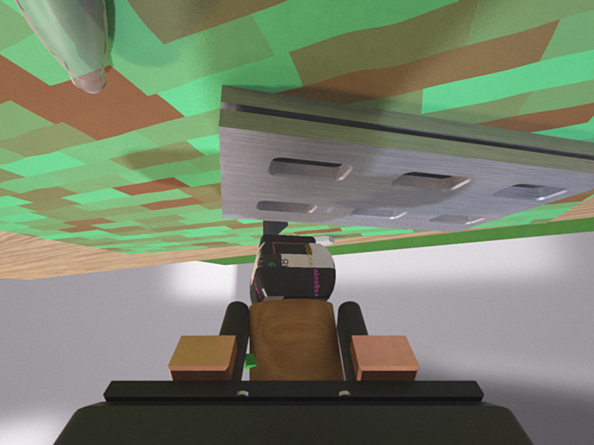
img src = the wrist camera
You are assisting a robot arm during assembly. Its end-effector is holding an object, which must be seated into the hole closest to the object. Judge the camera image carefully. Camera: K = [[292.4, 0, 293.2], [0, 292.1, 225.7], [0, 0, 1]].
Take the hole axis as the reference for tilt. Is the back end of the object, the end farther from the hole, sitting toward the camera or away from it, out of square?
Toward the camera
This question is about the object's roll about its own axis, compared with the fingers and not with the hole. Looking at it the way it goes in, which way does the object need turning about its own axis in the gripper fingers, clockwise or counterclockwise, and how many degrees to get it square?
13° counterclockwise
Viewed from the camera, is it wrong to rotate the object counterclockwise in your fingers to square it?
No
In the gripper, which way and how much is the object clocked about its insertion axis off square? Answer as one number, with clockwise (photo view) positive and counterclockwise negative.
13°
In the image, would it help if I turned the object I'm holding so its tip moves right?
Yes
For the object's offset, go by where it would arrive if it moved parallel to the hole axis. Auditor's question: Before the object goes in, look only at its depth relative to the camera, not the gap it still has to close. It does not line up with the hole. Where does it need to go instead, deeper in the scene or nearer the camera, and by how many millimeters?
Deeper in the scene, 5.3 mm
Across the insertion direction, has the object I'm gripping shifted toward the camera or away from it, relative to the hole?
It has shifted toward the camera.
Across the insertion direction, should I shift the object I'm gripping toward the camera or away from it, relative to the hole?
I should shift it away from the camera.
